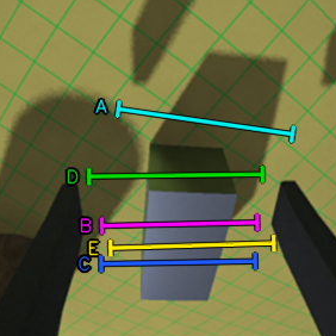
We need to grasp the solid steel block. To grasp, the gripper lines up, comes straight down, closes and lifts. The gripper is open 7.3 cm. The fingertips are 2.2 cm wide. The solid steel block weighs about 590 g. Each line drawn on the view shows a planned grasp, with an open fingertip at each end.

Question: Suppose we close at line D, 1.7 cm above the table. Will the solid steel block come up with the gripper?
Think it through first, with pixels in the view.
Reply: Open fingertips: (88, 176) and (262, 174)
Way in: clear.
The fingers overlap it by 1.7 cm from their tips.
Width at the pads: 3.2 cm
Once gripped, the pads press on it head-on.
Weight: about 590 g
Center of mass: (180, 228), 2.9 cm horizontally from the middle of where it's gripped
The pads can hold that.
Answer: Yes.
